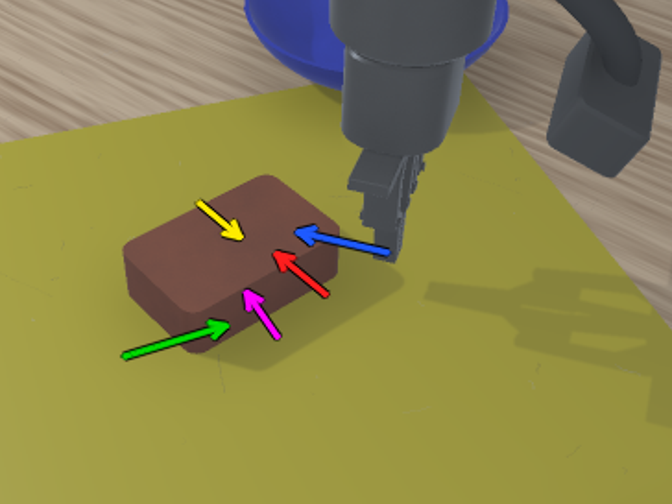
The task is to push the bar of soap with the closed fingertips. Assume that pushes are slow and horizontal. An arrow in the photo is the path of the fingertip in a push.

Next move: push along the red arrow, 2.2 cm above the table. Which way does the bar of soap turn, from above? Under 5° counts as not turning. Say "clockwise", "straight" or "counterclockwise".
counterclockwise
